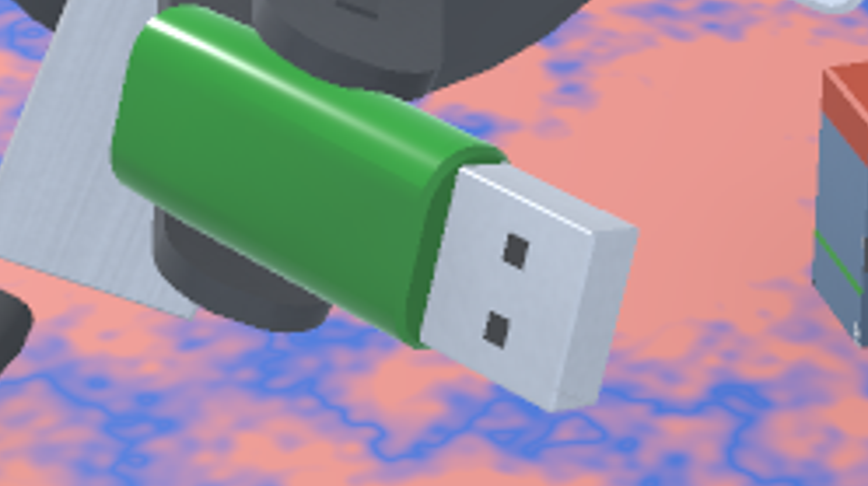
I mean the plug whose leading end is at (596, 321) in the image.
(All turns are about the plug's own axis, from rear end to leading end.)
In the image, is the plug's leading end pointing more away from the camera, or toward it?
toward
